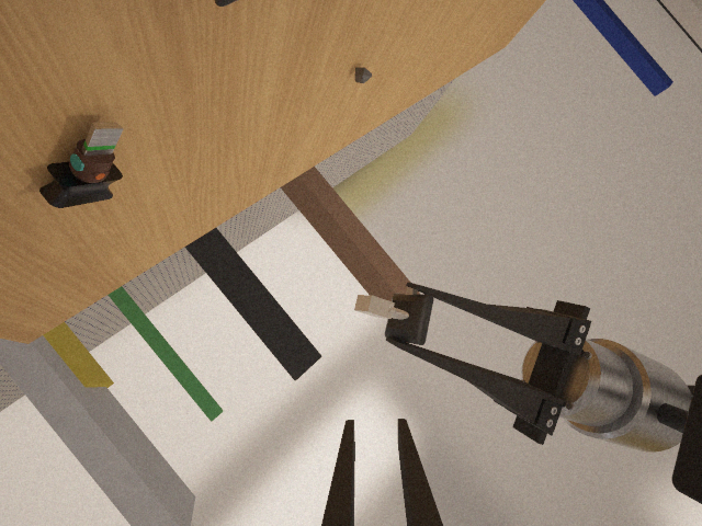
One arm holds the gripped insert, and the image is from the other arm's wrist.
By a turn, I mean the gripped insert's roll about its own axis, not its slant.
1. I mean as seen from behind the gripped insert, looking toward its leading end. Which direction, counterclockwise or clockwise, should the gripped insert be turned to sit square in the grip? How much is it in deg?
Counterclockwise, 11 deg
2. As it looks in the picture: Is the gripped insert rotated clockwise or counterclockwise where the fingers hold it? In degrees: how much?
Counterclockwise, 11 deg
